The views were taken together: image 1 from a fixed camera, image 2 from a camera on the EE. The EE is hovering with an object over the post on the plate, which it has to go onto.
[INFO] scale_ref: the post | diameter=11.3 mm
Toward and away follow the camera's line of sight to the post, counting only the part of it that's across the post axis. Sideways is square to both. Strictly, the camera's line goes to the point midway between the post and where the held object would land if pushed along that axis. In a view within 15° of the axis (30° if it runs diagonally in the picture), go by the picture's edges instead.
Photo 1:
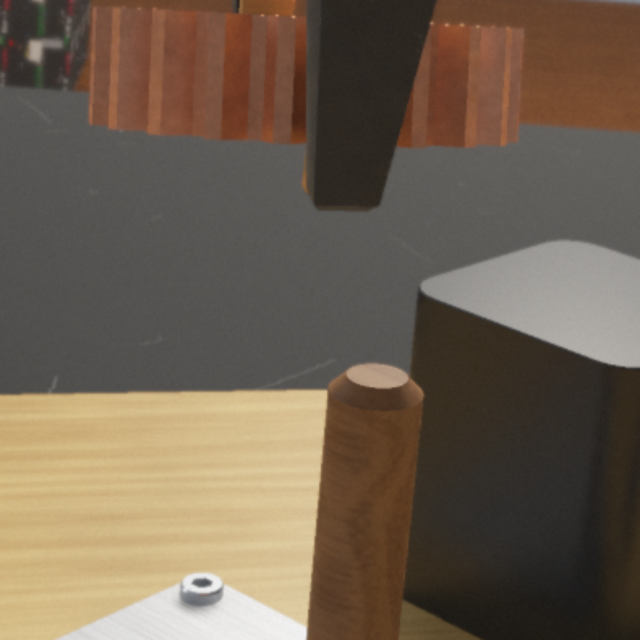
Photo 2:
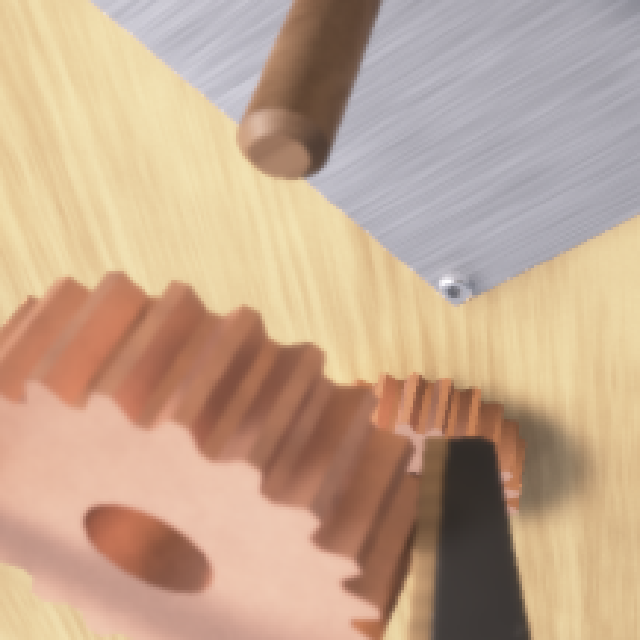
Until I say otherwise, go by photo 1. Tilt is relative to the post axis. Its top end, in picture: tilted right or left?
left

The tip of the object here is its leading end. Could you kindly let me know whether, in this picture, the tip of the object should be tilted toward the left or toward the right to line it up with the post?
The tip should be tilted toward the left.

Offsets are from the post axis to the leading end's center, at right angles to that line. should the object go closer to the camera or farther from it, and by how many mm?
farther from the camera, 2 mm

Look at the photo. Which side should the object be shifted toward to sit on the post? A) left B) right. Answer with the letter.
B

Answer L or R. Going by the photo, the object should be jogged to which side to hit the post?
R

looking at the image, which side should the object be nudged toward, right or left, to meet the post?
right

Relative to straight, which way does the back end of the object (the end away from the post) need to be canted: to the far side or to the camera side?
Camera side
